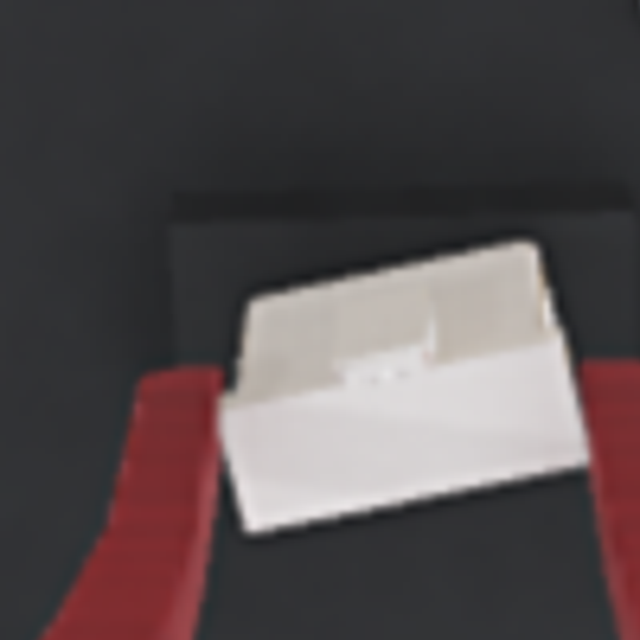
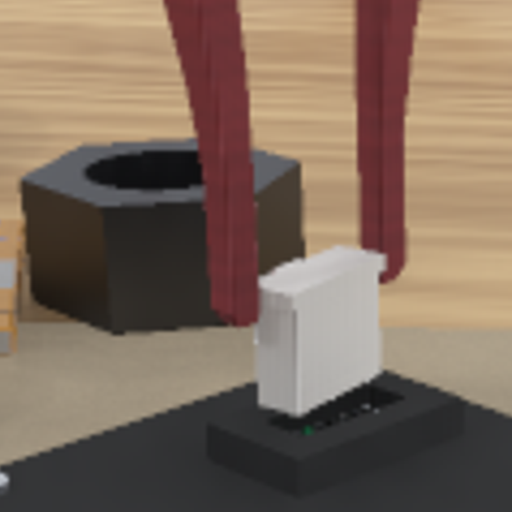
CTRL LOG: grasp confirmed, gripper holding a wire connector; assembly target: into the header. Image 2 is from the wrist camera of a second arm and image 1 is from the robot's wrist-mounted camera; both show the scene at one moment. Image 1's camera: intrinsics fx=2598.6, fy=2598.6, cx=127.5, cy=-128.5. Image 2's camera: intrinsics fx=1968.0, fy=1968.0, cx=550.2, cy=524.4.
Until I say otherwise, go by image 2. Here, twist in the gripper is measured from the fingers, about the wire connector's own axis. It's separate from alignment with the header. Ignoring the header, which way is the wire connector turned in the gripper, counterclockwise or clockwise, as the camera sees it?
It's turned counterclockwise in the gripper.
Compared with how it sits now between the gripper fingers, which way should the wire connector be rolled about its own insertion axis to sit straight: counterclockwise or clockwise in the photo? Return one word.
clockwise
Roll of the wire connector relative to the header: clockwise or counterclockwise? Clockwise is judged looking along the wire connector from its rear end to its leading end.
Counterclockwise
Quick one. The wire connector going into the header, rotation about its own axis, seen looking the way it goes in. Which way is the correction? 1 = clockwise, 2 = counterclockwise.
1
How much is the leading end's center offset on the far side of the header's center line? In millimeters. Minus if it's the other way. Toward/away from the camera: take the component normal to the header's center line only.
2
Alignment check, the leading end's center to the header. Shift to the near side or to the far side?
Near side
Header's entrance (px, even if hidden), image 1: (405, 349)
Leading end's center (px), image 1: (401, 320)
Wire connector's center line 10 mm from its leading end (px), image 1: (402, 394)
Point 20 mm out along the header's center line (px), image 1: (406, 509)
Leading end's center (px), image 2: (320, 390)
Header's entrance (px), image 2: (336, 409)
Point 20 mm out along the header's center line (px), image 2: (330, 250)
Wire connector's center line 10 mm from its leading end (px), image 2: (317, 312)
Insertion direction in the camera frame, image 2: [-0.01, 0.91, 0.42]
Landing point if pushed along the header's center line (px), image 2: (321, 404)
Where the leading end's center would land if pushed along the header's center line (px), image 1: (401, 307)
